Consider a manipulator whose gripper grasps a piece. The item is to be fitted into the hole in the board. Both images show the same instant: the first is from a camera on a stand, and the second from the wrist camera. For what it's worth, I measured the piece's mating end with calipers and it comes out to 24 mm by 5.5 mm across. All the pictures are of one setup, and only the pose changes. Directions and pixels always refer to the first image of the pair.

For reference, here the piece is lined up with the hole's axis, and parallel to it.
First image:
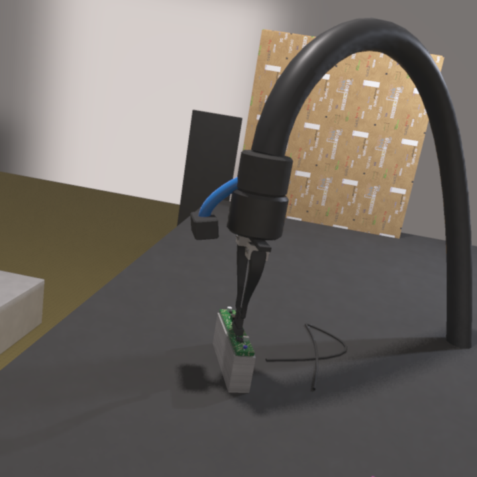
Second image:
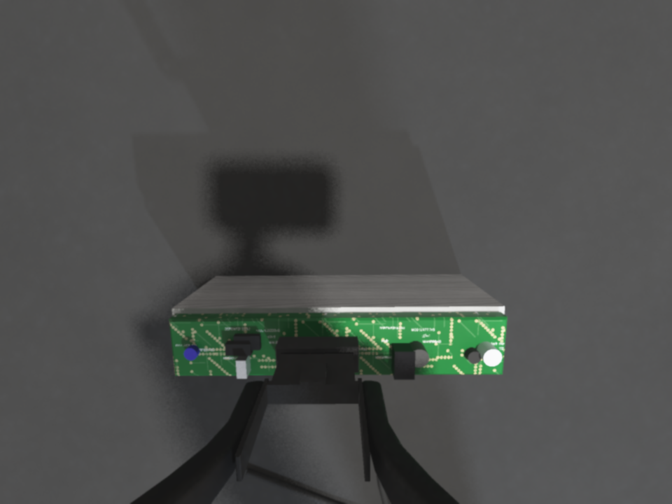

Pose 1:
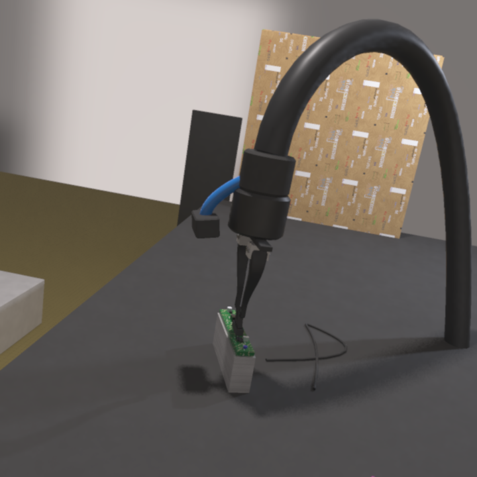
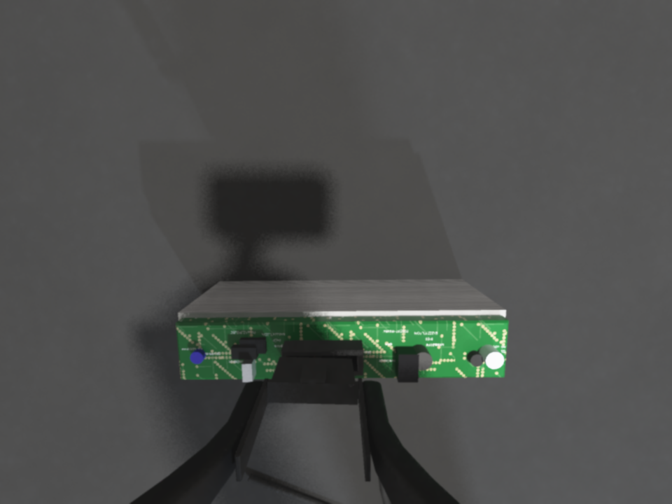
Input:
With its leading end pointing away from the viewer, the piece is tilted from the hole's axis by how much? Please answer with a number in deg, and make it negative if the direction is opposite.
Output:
0
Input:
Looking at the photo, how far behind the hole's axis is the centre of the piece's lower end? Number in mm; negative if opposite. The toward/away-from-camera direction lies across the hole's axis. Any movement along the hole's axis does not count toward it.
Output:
-2.2
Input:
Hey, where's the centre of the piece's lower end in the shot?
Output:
[238, 324]

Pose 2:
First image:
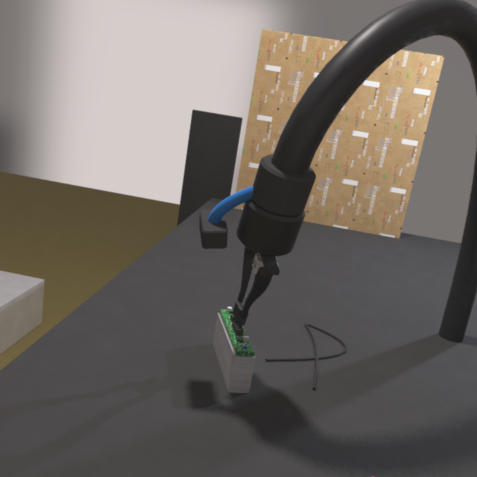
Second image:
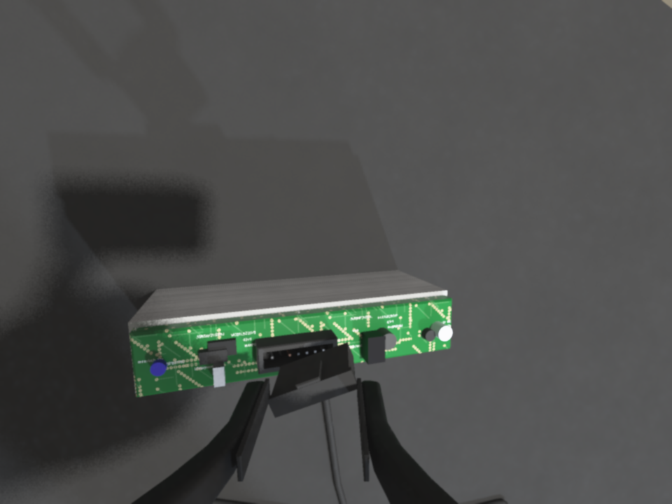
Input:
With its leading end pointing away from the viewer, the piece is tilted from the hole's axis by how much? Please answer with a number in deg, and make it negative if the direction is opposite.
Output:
16
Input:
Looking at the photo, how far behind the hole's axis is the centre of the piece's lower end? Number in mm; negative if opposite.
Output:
4.9
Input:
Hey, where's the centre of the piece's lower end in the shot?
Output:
[238, 319]

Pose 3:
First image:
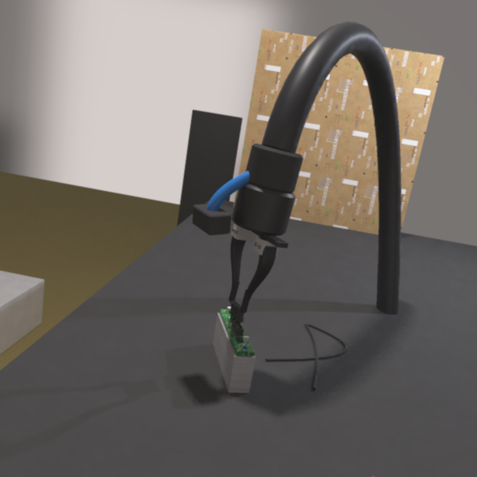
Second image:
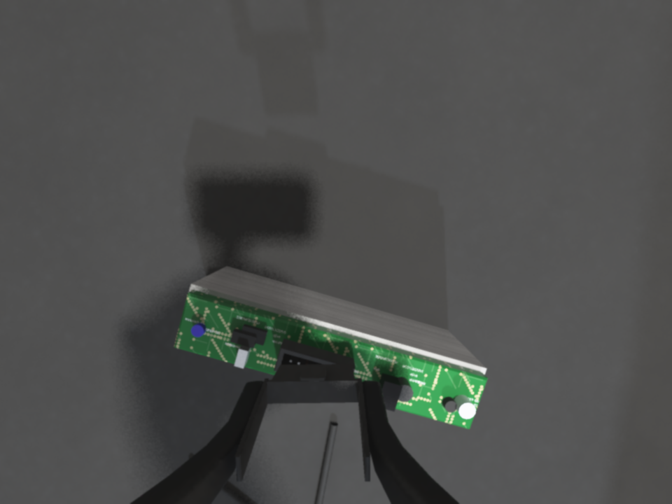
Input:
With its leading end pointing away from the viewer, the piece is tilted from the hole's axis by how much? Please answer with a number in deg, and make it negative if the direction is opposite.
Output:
5
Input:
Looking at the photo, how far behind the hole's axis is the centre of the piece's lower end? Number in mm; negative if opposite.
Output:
-0.6
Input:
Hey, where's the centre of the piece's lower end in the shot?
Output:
[236, 318]
